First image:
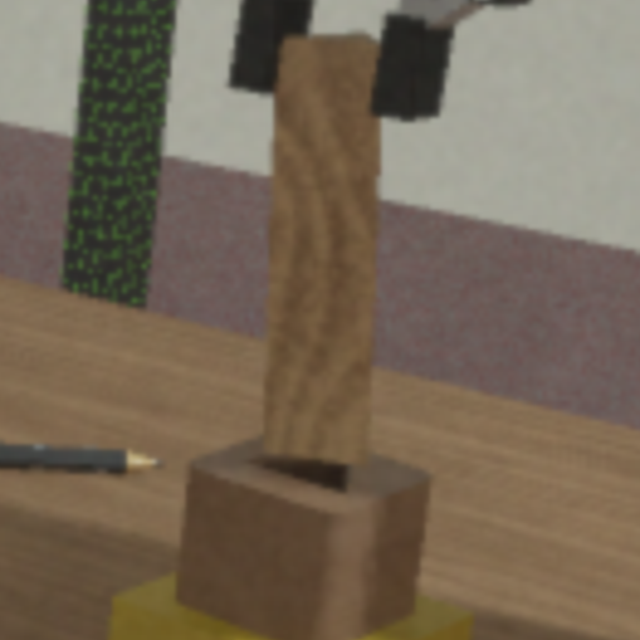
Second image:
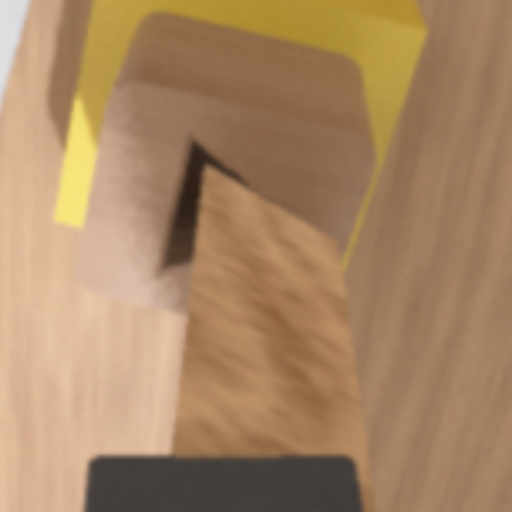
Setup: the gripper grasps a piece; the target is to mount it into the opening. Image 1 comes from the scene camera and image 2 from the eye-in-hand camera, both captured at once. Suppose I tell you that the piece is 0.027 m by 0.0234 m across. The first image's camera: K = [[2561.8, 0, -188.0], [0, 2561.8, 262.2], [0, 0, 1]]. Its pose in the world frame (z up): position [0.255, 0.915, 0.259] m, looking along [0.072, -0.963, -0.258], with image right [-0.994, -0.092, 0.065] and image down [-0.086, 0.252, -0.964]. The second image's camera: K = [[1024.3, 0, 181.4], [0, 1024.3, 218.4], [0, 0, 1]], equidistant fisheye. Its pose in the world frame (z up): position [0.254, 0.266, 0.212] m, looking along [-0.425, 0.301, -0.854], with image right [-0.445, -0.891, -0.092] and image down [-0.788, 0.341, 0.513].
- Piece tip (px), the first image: x=326, y=452
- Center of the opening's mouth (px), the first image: x=311, y=469
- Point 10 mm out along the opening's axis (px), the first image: x=316, y=430
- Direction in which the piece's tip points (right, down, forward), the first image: [0.00, 0.98, 0.19]
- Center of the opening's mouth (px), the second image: x=219, y=219
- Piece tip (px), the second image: x=248, y=238
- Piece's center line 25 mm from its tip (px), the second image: x=246, y=310
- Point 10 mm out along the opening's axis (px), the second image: x=216, y=250
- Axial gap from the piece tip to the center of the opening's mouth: 3.3 mm
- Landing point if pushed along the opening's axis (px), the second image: x=249, y=228
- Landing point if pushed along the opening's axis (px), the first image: x=325, y=465
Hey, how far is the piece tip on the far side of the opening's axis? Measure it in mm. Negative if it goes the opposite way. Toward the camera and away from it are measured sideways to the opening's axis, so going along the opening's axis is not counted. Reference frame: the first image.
+4.4
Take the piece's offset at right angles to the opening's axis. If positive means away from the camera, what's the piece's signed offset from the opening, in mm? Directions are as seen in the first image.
+4.4 mm
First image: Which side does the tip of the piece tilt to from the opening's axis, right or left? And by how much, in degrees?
5 degrees right
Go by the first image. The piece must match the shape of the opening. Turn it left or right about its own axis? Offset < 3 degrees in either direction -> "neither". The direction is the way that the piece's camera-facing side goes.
Left
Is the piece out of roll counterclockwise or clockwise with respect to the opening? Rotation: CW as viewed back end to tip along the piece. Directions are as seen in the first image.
Counterclockwise
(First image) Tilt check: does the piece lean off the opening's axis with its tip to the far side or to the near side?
Near side
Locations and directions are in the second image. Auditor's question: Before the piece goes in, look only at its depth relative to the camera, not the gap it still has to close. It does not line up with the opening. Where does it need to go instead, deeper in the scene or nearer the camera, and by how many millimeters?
Nearer the camera, 1.2 mm
